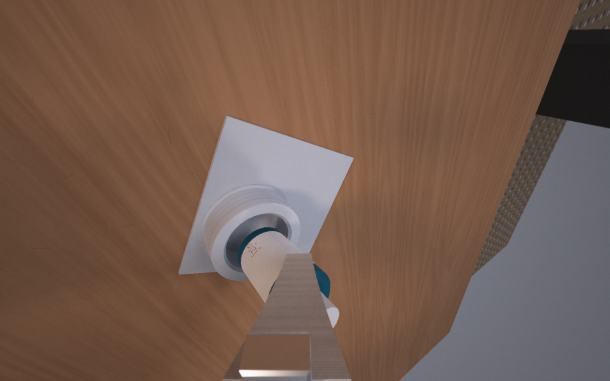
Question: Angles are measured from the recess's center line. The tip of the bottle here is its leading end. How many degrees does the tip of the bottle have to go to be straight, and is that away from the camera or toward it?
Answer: 6°, toward the camera

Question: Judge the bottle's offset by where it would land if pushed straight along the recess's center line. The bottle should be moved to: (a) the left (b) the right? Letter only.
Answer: b

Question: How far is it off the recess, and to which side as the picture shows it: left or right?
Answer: 1 mm to the left

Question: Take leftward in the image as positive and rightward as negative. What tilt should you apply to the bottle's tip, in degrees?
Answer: -6°

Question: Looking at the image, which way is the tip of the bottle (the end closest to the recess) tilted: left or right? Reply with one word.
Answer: left
